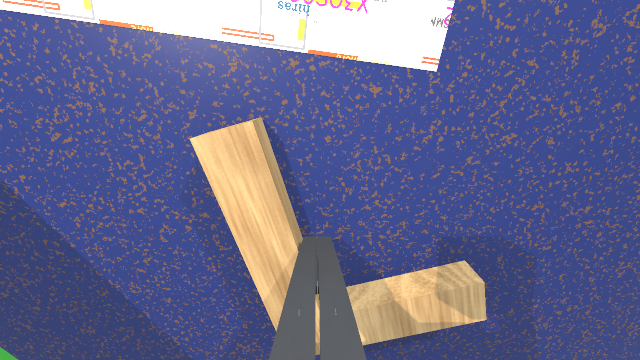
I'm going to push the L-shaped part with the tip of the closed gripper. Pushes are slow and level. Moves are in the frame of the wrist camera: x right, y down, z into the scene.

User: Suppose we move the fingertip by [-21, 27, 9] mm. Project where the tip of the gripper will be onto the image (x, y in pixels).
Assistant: [278, 284]

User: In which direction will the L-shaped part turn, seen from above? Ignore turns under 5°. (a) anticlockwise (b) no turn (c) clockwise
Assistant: a

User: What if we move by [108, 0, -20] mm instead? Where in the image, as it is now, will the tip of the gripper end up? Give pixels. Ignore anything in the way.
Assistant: [569, 251]
